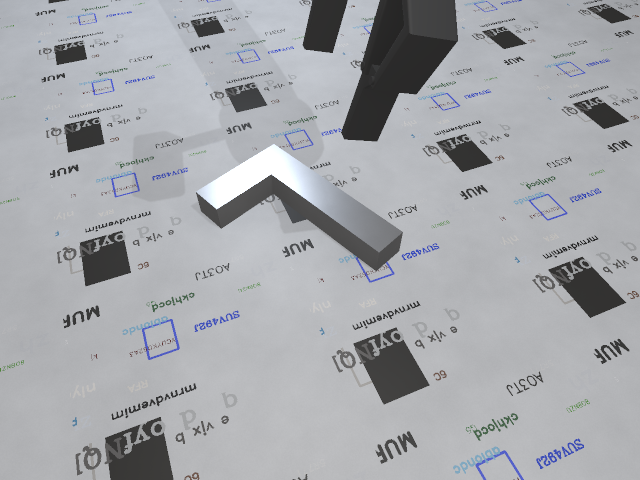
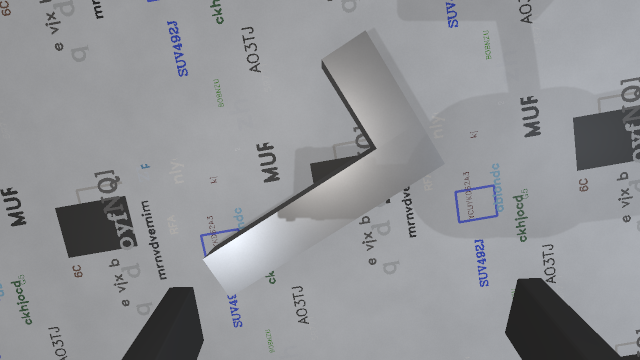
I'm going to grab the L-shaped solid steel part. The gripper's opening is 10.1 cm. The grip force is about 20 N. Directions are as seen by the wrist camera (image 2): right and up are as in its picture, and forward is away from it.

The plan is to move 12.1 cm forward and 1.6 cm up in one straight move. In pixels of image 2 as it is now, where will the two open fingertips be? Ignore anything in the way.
(261, 221) and (411, 218)

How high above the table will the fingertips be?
-1.0 cm

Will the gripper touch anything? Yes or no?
Yes

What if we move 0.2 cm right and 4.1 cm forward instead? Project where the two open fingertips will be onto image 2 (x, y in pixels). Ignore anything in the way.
(236, 278) and (464, 273)

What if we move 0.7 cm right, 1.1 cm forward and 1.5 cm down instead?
(228, 345) and (512, 337)

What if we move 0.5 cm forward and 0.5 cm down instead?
(204, 324) and (502, 316)

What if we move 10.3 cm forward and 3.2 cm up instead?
(256, 199) and (419, 195)
